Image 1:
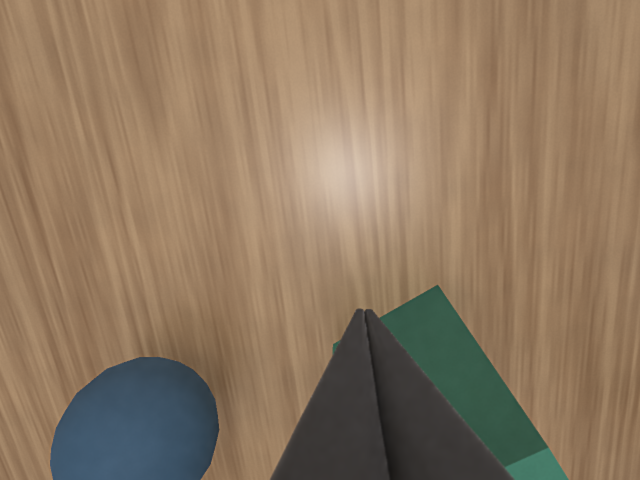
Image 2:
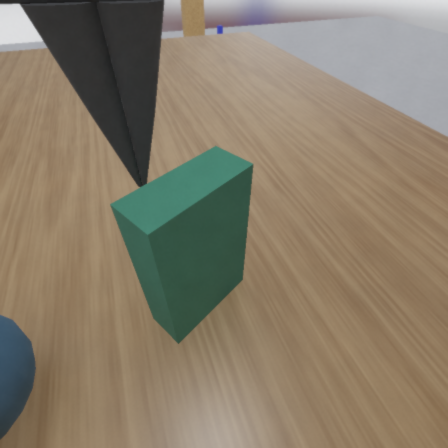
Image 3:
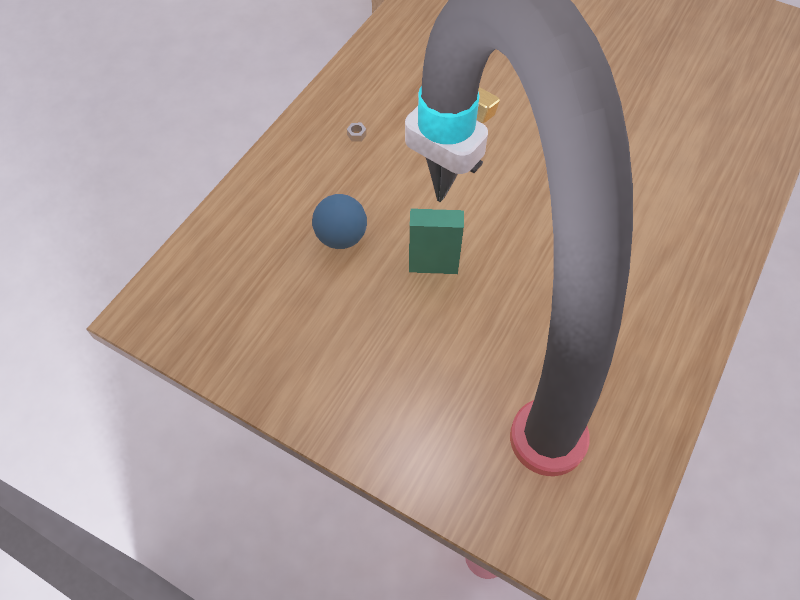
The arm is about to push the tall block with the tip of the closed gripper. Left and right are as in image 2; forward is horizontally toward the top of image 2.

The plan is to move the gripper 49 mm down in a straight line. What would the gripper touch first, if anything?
Nothing
